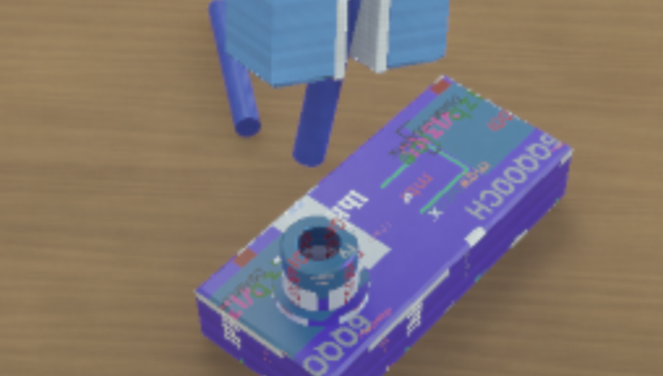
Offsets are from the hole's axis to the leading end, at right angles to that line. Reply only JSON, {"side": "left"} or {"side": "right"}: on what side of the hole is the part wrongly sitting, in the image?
{"side": "left"}

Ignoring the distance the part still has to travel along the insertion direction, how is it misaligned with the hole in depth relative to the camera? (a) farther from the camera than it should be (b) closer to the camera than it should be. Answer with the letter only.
a

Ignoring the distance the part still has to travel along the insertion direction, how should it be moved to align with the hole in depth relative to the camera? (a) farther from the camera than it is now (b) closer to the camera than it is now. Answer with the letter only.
b

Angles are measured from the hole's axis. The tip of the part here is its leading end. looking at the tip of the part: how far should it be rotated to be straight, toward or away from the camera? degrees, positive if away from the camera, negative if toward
+6.8°

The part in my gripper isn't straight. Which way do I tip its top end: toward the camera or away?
Toward the camera.

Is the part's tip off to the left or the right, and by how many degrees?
The left, 11.9°
